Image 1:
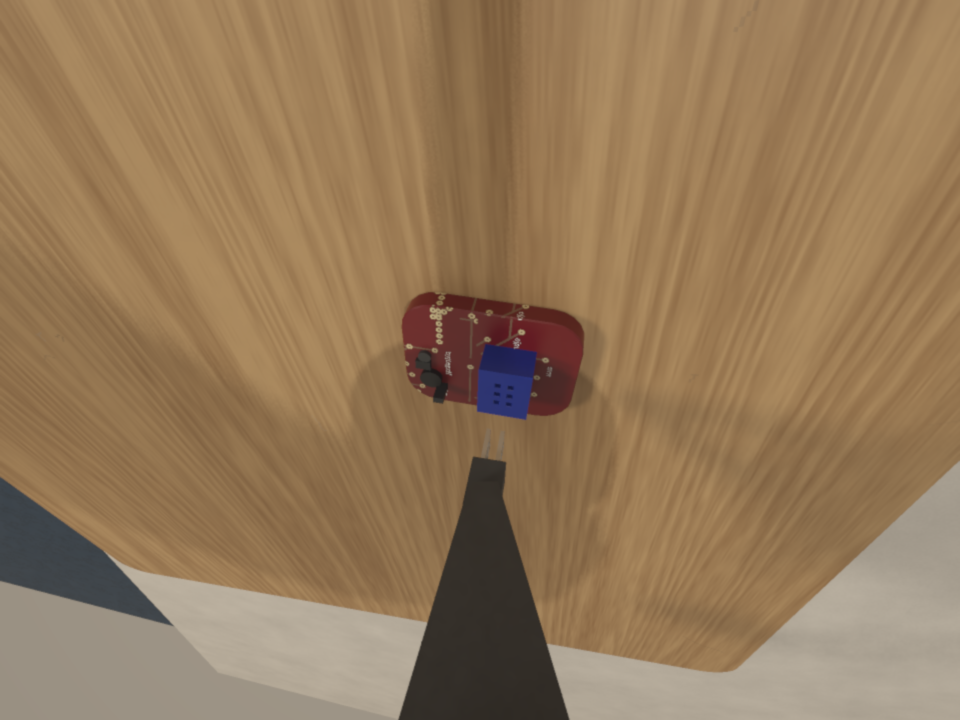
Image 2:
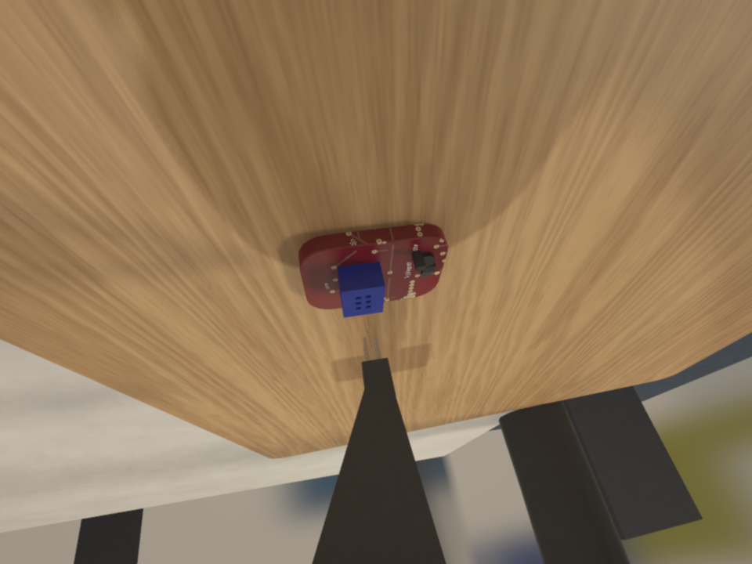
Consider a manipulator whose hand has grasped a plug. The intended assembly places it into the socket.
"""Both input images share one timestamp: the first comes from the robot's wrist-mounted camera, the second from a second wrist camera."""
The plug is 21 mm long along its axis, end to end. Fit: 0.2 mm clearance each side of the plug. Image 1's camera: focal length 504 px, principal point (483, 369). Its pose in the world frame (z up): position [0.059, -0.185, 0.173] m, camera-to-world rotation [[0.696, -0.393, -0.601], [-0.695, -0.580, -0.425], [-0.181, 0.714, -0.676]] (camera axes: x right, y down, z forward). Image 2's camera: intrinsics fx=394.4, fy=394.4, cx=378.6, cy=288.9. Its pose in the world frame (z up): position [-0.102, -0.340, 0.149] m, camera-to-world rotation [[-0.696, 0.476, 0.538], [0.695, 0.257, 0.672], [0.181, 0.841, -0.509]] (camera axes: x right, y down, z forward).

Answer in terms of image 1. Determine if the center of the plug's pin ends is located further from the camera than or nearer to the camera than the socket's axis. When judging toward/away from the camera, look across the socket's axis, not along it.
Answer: Nearer
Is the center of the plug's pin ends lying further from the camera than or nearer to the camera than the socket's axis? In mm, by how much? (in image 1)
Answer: 0.7 mm nearer
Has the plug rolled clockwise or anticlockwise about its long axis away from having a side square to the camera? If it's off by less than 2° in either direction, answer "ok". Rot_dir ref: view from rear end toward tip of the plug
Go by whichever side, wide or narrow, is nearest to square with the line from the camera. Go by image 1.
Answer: Anticlockwise
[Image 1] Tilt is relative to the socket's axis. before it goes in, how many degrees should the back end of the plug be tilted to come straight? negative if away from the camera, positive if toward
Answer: +6°
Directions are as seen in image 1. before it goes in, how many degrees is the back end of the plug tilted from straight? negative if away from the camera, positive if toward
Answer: -6°
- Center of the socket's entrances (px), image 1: (503, 395)
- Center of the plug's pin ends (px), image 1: (495, 437)
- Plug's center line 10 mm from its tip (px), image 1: (488, 473)
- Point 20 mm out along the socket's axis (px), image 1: (490, 456)
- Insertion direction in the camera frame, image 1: [0.18, -0.71, 0.68]
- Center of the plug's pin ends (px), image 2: (370, 343)
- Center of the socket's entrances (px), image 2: (363, 302)
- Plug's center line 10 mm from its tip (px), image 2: (375, 371)
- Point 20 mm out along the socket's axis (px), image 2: (373, 357)
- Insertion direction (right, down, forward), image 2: [-0.18, -0.84, 0.51]
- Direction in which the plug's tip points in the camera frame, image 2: [-0.18, -0.78, 0.60]
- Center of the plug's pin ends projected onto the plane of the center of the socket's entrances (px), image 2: (362, 303)
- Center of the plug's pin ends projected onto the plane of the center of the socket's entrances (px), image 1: (504, 394)
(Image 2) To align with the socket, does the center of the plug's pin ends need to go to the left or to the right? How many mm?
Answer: 0.3 mm right
